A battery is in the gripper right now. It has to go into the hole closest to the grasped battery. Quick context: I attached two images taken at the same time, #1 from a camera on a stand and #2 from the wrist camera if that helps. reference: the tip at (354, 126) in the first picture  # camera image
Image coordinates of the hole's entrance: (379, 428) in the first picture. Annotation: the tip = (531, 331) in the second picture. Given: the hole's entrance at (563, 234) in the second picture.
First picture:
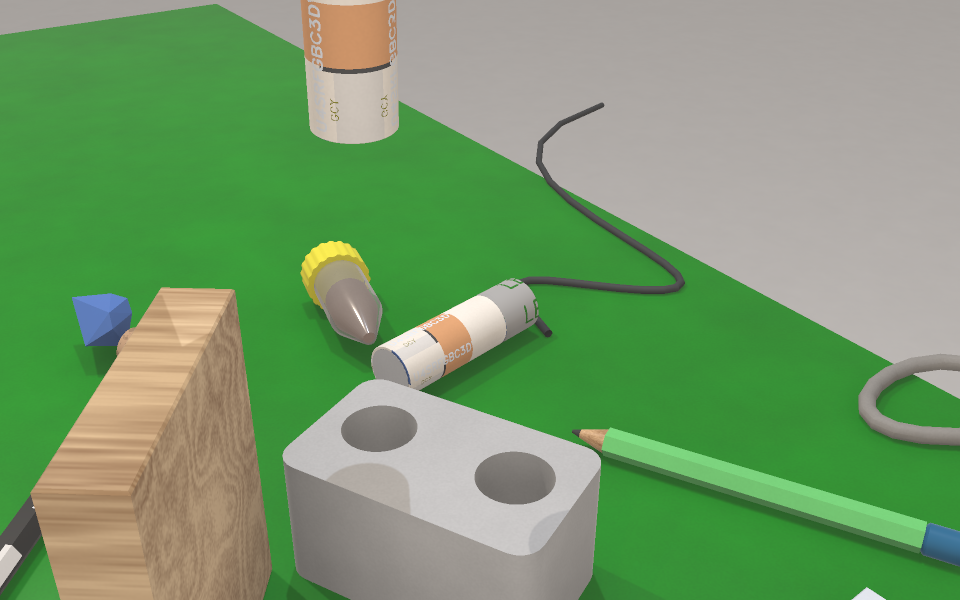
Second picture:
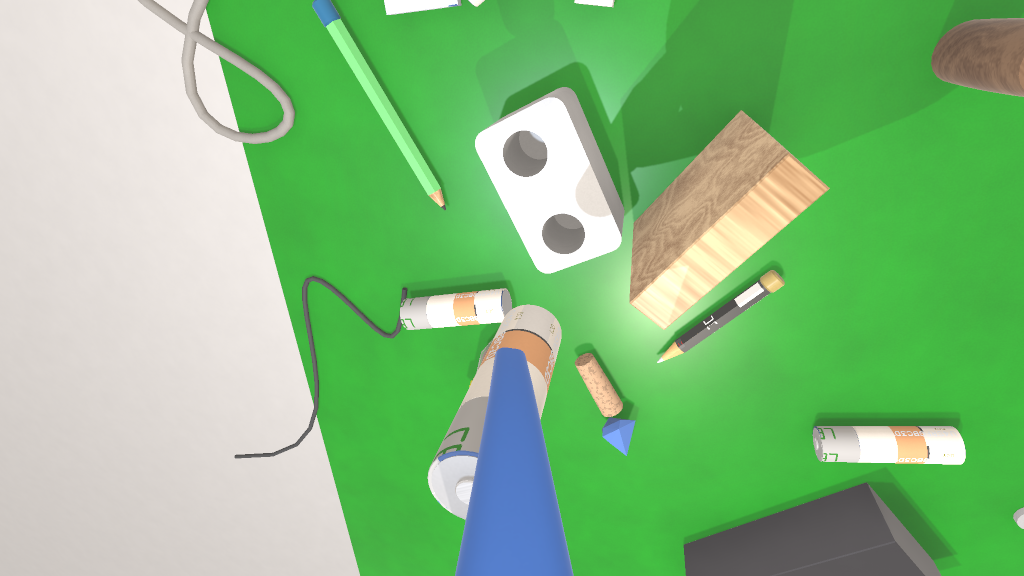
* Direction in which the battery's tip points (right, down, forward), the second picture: [0.21, -0.42, 0.88]
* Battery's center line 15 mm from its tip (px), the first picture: (351, 65)
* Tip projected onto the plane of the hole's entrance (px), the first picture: (373, 428)
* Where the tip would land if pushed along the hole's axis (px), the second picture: (566, 235)
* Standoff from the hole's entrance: 89 mm
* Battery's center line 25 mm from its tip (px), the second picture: (516, 372)
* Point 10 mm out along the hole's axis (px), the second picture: (560, 241)
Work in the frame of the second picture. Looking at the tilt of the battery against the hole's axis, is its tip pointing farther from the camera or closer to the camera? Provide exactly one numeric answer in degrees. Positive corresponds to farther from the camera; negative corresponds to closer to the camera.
3
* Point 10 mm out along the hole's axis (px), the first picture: (377, 398)
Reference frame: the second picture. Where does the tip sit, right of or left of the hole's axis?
Right
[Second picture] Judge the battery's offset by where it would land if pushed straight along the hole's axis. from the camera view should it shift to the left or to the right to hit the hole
to the left
